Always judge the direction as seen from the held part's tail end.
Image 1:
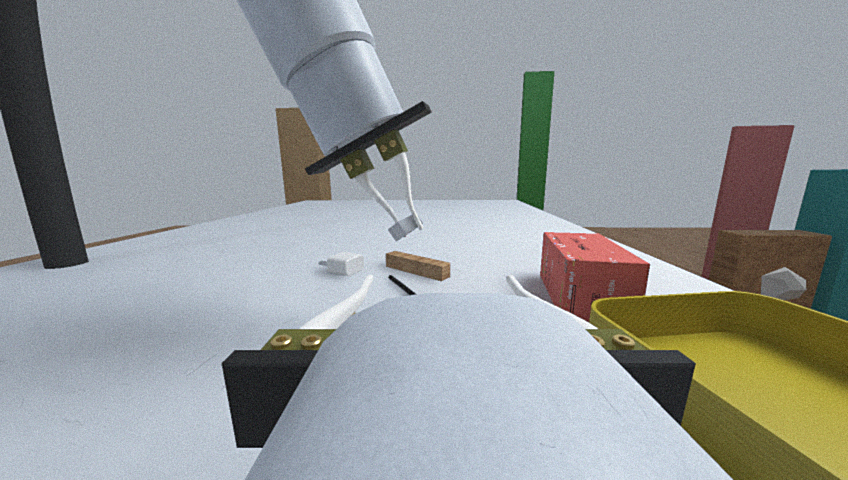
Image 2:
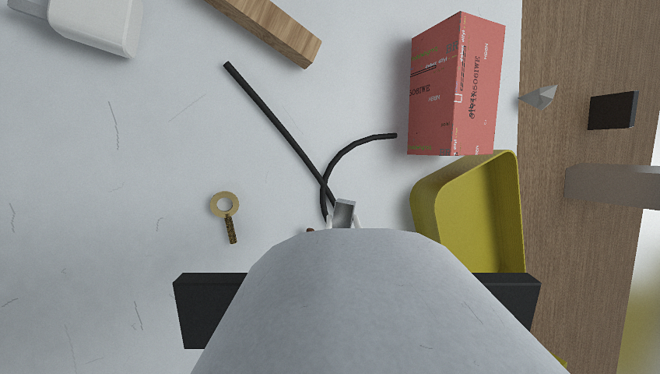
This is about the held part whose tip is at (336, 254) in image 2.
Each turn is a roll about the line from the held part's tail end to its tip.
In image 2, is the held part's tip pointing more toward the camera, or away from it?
Away
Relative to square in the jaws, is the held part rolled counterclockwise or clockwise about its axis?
Clockwise
